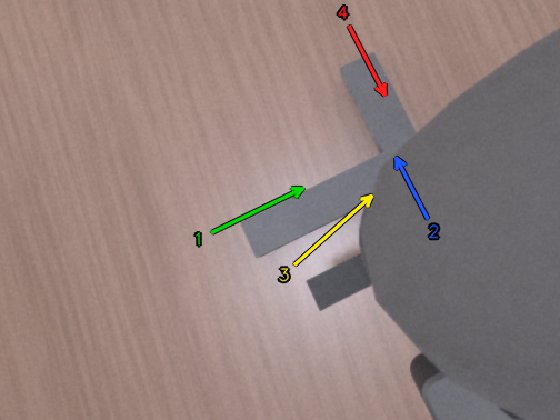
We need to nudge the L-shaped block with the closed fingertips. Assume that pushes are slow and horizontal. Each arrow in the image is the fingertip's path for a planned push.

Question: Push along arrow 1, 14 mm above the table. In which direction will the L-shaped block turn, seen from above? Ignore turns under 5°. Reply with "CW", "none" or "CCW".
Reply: none
